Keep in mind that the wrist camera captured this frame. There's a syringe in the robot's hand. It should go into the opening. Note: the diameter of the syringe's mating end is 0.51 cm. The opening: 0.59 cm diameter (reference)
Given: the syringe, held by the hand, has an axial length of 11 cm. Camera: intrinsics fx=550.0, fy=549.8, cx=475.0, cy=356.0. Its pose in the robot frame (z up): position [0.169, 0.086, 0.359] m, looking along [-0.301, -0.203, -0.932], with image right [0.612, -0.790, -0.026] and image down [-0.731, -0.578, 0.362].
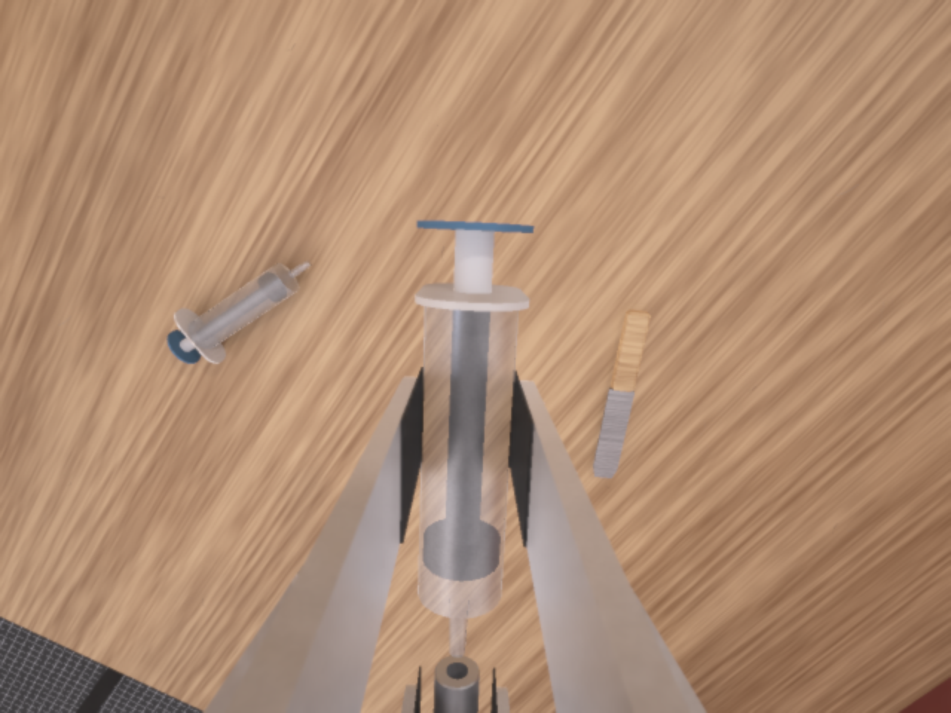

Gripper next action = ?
It's lined up and straight, so guide it straight in.

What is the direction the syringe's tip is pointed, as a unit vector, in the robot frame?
[-0.80, -0.57, 0.15]

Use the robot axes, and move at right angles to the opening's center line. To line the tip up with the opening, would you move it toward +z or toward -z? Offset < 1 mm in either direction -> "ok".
ok
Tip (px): x=457, y=651
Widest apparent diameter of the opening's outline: 22 px
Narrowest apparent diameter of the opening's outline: 17 px
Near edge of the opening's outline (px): x=456, y=679
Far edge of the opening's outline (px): x=457, y=662
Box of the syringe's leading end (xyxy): [449, 646, 464, 657]
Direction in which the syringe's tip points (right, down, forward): [-0.04, 0.98, 0.21]
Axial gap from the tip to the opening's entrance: 5.9 mm
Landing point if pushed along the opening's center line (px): x=456, y=671
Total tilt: 0 deg
